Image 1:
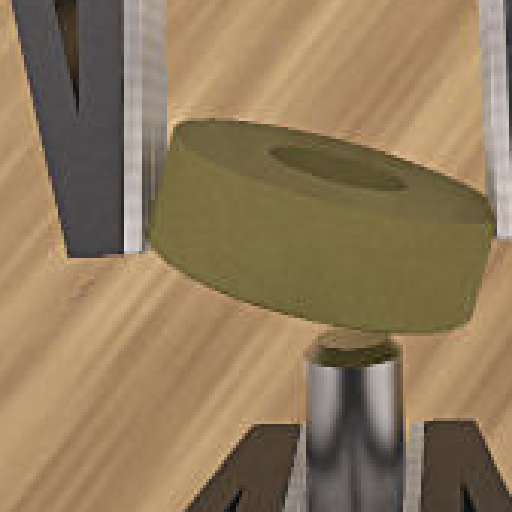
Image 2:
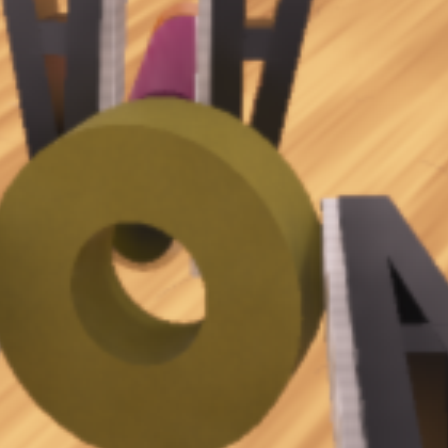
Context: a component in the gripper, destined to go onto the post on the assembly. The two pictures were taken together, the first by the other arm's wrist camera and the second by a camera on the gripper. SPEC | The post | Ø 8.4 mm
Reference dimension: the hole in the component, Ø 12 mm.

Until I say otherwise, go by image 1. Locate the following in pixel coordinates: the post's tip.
[352, 337]
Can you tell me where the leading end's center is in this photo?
[310, 271]
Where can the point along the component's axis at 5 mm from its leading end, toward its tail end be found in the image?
[326, 214]
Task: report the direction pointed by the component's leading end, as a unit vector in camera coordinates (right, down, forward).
[-0.26, 0.96, 0.02]
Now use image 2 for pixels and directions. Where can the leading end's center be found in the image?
[174, 255]
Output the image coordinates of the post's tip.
[141, 230]
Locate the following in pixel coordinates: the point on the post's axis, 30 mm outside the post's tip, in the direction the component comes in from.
[107, 369]
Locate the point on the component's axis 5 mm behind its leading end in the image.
[154, 275]
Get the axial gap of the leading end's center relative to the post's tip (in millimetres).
5.7
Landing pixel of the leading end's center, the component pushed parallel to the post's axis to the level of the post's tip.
[178, 233]
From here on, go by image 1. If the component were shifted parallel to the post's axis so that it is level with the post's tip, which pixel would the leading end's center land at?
[312, 338]
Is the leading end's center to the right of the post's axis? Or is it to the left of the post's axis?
Left
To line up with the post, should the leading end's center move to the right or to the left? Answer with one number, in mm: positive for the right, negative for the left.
+3.4
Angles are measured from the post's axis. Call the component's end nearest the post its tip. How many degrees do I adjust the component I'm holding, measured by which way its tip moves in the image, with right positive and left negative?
17°
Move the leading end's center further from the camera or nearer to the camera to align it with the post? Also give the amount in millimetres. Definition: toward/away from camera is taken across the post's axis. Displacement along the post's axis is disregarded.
0.5 mm nearer
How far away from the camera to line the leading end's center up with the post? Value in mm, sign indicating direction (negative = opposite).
-0.5
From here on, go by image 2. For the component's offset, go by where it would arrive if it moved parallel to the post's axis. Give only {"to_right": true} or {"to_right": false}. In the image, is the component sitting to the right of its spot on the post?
{"to_right": true}
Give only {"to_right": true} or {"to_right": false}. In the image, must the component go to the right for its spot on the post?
{"to_right": false}
